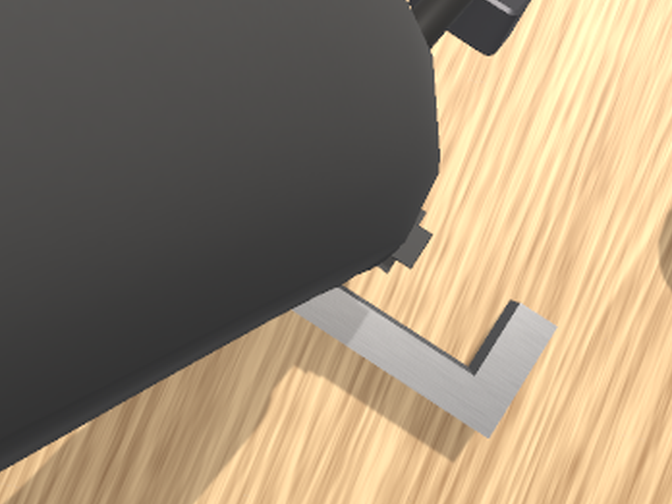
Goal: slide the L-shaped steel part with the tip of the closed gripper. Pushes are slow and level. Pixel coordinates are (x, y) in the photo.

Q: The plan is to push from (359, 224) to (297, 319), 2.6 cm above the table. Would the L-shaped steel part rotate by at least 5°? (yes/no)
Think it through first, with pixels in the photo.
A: In the photo, it goes mostly down.
The center of mass is at (426, 347).
The push's line passes left of the center of mass.
Pushing down, left of the center of mass, turns it counterclockwise.
Answer: yes
